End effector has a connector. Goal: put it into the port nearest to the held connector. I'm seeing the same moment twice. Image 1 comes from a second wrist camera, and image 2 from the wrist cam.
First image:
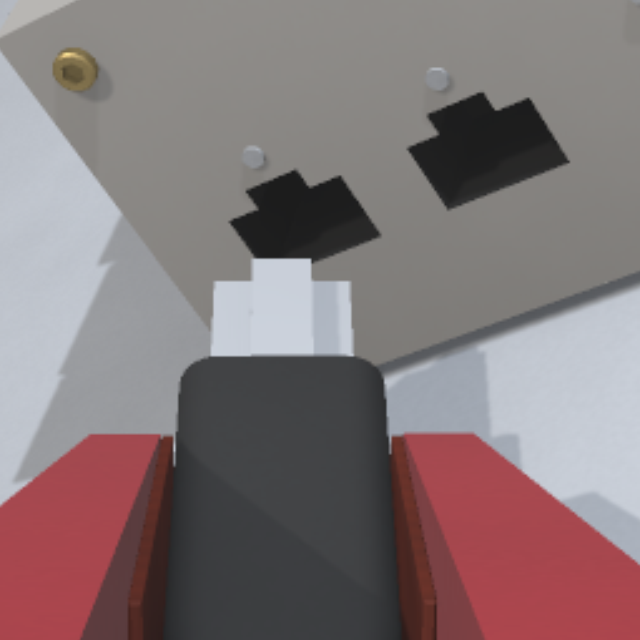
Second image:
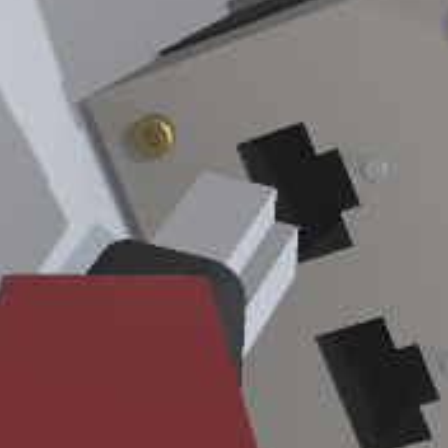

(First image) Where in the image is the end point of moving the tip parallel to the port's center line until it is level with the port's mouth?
(309, 235)
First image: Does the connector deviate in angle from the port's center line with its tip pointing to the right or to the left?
left
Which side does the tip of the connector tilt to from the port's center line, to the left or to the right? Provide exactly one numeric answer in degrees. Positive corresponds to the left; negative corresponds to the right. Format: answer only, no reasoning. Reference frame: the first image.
11
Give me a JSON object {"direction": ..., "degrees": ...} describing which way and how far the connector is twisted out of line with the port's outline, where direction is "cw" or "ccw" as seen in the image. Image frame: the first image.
{"direction": "cw", "degrees": 32}
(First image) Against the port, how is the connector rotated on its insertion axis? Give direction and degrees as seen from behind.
Clockwise 32°
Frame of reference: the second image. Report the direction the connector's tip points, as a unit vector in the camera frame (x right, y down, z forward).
[0.31, -0.45, 0.84]
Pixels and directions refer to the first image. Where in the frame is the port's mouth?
(304, 228)
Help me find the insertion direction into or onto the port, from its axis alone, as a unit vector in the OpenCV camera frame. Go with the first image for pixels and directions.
[0.21, -0.60, 0.77]
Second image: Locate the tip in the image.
(237, 234)
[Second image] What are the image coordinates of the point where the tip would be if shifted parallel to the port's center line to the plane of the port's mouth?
(286, 197)
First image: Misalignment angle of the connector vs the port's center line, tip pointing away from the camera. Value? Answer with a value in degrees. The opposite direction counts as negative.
8
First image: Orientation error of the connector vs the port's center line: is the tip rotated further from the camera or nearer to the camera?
further
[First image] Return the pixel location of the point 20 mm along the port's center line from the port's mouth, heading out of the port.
(254, 366)
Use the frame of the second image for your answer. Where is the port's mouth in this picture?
(294, 195)
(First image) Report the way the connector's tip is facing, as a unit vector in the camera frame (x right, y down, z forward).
[-0.01, -0.56, 0.83]
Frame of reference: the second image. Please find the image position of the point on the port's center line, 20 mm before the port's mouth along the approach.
(204, 264)
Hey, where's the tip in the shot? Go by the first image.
(282, 310)
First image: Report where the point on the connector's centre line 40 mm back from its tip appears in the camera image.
(282, 623)
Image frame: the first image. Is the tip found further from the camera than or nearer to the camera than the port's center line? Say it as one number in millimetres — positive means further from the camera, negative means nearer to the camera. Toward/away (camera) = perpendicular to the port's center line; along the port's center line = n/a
0.5
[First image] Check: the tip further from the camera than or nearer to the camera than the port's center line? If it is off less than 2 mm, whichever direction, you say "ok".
ok
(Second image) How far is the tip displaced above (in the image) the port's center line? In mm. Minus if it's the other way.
-0.3
